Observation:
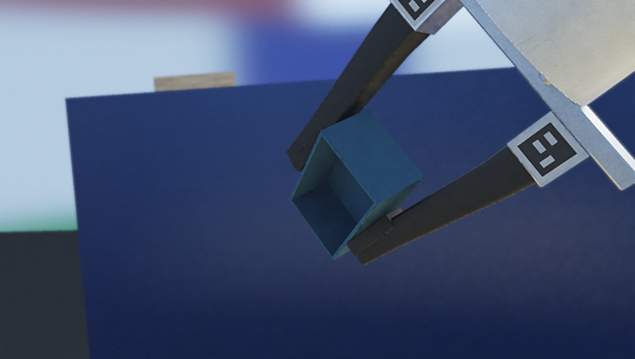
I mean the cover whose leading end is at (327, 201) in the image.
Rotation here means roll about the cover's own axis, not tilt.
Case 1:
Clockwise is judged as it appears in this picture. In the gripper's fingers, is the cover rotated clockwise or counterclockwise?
counterclockwise
